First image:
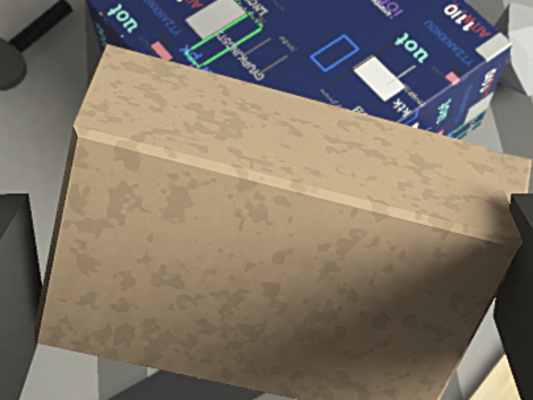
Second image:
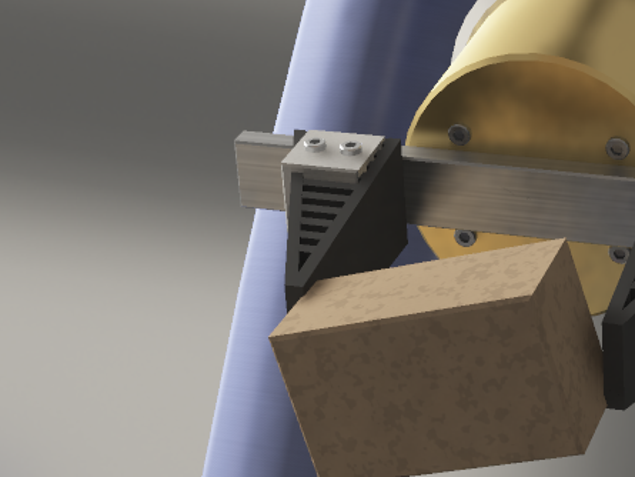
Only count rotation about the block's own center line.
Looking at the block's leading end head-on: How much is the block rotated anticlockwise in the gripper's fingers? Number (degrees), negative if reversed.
16
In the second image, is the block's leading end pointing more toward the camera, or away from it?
Toward
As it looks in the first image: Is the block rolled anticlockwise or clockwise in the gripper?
Clockwise
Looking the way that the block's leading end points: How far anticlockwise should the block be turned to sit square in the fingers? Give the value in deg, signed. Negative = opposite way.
16
